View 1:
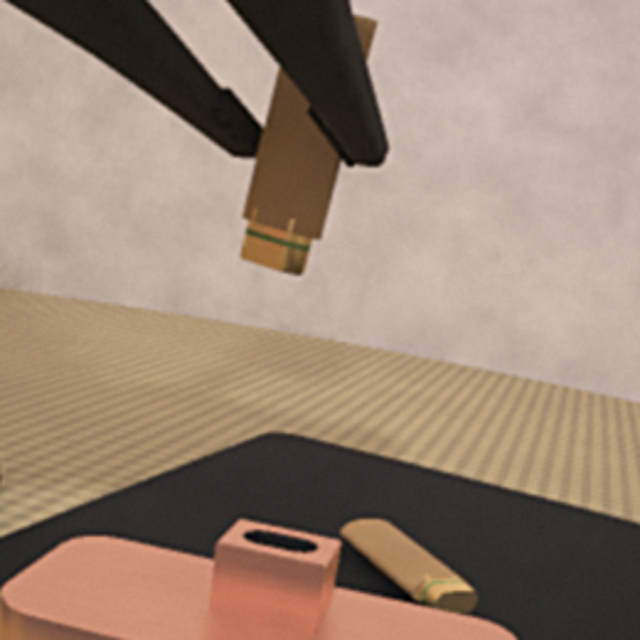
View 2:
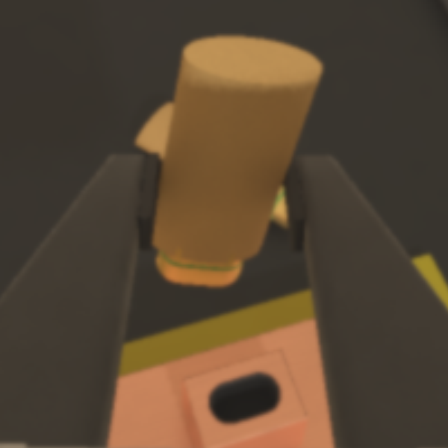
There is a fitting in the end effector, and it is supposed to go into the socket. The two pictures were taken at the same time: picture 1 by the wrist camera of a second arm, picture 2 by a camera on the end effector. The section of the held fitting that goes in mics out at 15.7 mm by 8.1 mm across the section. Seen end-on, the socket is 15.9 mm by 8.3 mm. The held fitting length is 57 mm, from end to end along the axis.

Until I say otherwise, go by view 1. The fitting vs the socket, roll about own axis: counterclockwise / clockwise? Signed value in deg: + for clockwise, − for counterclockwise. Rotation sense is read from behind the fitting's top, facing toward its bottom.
19
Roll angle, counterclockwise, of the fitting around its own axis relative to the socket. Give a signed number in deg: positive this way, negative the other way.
-19
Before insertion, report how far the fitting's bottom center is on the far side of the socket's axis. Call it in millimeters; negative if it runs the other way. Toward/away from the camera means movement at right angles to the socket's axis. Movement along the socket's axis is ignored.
6.5
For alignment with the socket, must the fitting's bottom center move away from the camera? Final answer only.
No
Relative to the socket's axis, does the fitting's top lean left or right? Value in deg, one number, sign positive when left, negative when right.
-7
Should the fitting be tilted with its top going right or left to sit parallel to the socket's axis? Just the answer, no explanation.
Left
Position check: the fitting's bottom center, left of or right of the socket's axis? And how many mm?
Left, 9.8 mm
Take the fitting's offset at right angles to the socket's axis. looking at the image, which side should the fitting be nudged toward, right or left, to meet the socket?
right
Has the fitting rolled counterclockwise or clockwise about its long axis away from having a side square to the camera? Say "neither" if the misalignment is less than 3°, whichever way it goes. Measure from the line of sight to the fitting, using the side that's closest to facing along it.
Clockwise
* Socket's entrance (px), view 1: (280, 541)
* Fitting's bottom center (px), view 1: (270, 266)
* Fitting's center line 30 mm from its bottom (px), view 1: (304, 133)
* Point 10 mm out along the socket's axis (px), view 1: (286, 499)
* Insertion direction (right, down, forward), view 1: [-0.12, 0.93, 0.34]
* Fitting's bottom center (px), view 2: (198, 265)
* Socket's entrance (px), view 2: (244, 397)
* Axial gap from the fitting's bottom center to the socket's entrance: 60.4 mm
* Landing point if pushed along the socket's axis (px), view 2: (194, 395)
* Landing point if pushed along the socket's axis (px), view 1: (239, 525)
